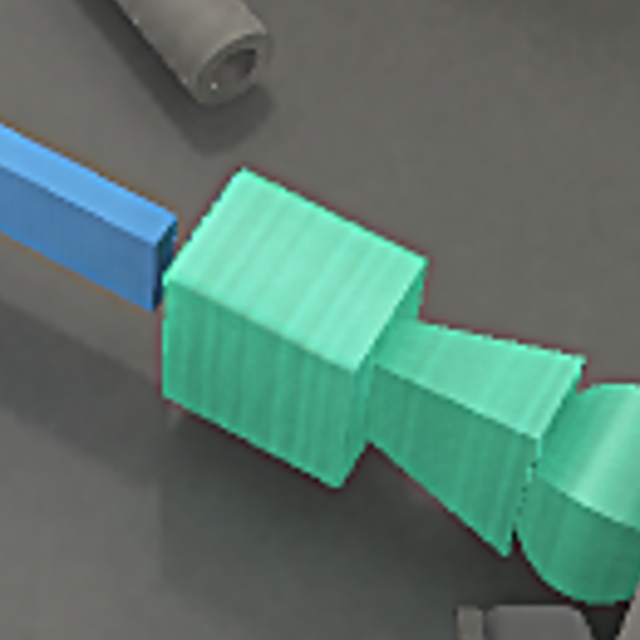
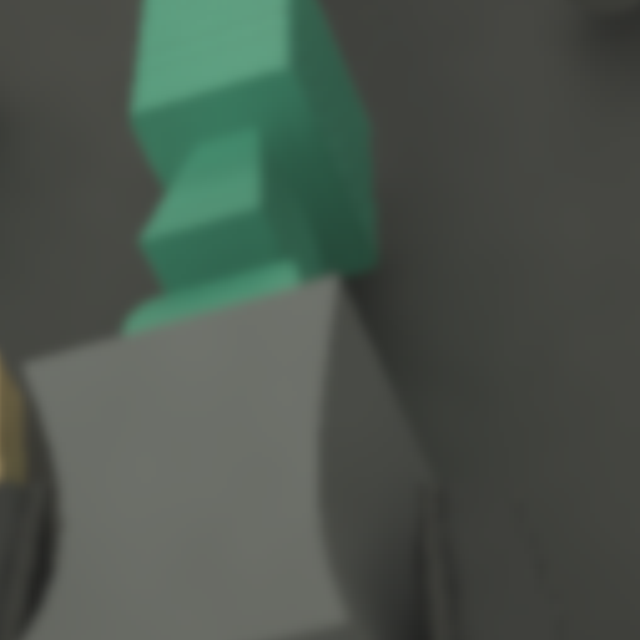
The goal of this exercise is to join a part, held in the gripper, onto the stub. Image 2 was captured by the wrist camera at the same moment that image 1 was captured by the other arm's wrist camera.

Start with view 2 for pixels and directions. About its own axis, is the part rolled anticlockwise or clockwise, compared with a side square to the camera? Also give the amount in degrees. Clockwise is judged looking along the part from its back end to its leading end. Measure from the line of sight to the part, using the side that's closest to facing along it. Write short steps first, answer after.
Across its leading end, its midline runs from x=188, y=81 to x=333, y=36
Square to the camera, that would run from x=183, y=57 to x=337, y=61
So it's rolled about 22° anticlockwise
So: 22° anticlockwise

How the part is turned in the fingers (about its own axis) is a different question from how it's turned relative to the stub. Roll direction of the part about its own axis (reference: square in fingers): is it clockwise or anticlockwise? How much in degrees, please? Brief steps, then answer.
Across its leading end, its midline runs from x=188, y=81 to x=333, y=36
Square in the fingers, that would run from x=183, y=59 to x=337, y=59
So it's rolled about 20° anticlockwise
So: 20° anticlockwise

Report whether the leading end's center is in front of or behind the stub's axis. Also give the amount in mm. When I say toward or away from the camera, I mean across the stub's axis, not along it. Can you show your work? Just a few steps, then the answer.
View 2: leading end at x=260, y=59, stub at x=260, y=36
View 1: leading end at x=199, y=283, stub at x=164, y=265
Let g be the gap along the axis, d the offset away from view 2's camera, and s the offset to the right in view 2
s ≈ 0.0 mm
In view 2 it looks 2.2 mm out along the axis: 0.56 g + 0.83 d = 2.2
In view 1 it looks 3.9 mm out along the axis: 0.96 g + 0.16 d + 0.21 s = 3.9
Solving: g = 4.1 mm, d = -0.1 mm
So: 0.1 mm in front
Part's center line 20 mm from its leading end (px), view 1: x=378, y=375
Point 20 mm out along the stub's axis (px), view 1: x=340, y=357
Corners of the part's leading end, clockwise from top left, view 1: x=242, y=163, x=232, y=291, x=159, y=397, x=163, y=273
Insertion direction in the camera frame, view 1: [-0.85, -0.41, 0.32]
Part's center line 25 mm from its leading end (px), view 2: x=256, y=227
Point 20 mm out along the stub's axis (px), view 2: x=256, y=163
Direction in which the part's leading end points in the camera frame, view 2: [-0.01, -0.55, 0.84]
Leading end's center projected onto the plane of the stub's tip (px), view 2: x=261, y=35
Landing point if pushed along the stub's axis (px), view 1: x=165, y=264
